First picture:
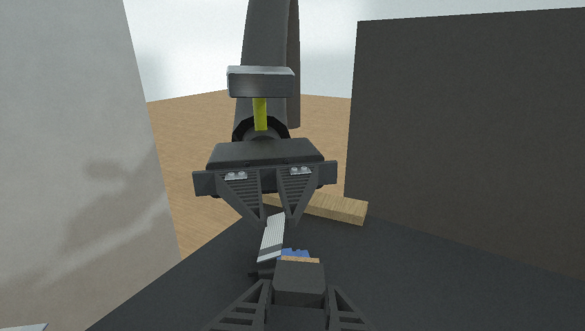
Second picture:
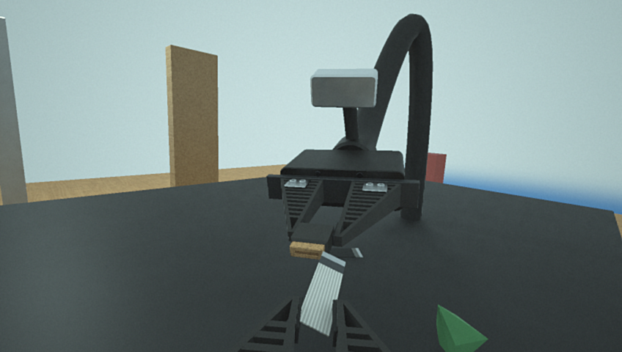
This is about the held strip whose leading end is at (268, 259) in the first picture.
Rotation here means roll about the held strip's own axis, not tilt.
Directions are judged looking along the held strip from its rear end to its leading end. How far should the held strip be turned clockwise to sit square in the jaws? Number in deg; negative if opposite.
-18.5

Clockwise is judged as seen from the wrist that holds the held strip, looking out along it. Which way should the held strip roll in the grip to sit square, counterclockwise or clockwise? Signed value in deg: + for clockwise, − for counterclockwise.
-18.5
